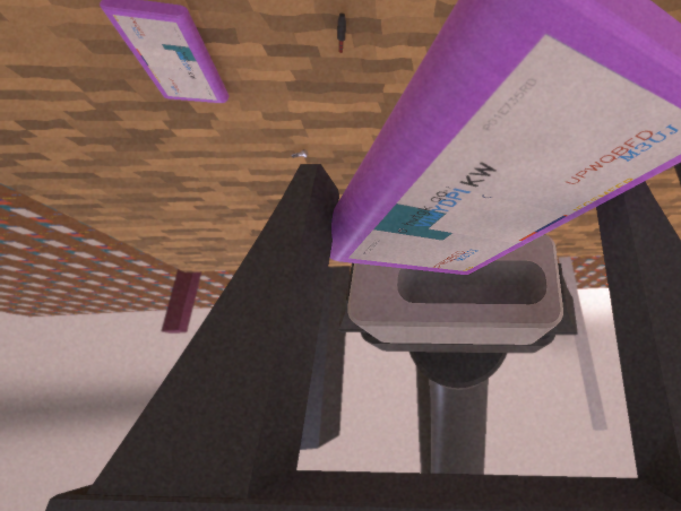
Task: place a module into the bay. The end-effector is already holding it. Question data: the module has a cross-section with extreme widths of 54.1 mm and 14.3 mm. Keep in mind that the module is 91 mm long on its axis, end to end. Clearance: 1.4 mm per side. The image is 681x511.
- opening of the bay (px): (471, 281)
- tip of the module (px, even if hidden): (405, 249)
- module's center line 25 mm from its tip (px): (441, 218)
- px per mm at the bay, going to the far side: 2.6
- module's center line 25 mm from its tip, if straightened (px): (392, 215)
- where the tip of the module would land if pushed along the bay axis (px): (414, 271)
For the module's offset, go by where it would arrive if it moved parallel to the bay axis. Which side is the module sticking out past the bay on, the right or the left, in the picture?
left
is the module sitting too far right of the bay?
no
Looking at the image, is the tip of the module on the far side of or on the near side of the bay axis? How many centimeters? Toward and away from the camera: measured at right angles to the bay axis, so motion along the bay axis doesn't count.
0.78 cm to the far side
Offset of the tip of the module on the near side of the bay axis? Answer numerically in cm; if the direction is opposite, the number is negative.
-0.78
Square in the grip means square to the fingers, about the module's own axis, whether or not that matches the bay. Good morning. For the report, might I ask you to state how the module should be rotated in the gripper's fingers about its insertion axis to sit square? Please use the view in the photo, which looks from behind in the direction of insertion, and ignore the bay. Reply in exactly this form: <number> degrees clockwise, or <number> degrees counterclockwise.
6 degrees clockwise
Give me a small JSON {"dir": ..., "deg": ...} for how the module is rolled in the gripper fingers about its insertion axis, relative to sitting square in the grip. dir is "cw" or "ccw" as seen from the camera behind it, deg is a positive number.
{"dir": "ccw", "deg": 6}
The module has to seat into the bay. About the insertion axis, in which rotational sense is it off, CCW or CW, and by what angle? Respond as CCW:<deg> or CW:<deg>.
CCW:5
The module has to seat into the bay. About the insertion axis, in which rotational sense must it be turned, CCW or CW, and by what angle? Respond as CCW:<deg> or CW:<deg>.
CW:5
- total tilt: 31°
